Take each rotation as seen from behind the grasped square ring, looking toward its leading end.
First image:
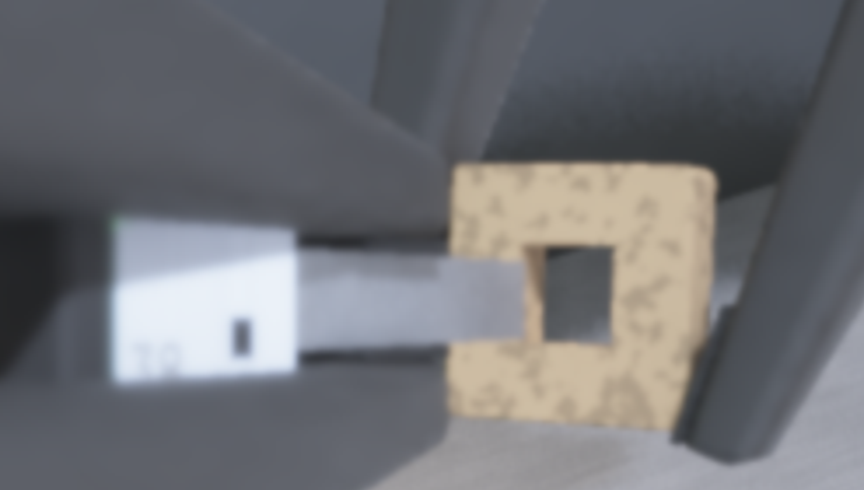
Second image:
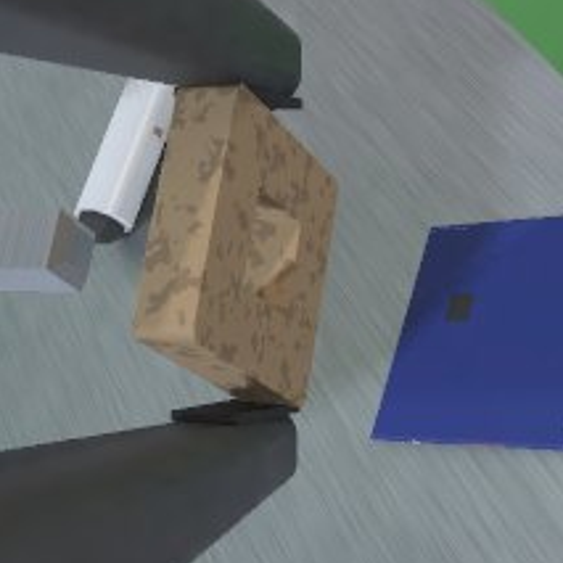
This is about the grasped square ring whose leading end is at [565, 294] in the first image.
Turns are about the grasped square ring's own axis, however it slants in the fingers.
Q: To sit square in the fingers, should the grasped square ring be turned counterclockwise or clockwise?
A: Counterclockwise

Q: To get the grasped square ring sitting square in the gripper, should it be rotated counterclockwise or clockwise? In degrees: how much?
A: 20° counterclockwise
